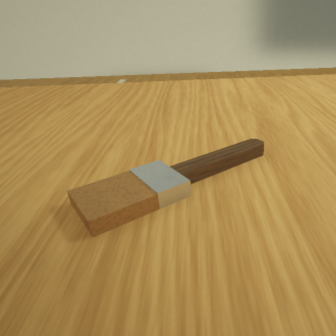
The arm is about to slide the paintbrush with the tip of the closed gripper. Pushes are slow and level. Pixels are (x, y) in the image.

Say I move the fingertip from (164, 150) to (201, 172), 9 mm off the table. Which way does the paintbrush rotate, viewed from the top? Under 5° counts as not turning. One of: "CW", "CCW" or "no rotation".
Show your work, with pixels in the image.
In the image, it goes mostly right.
The center of mass is at (169, 178).
The push's line passes above the center of mass.
Pushing right, above the center of mass, turns it clockwise.
Answer: CW
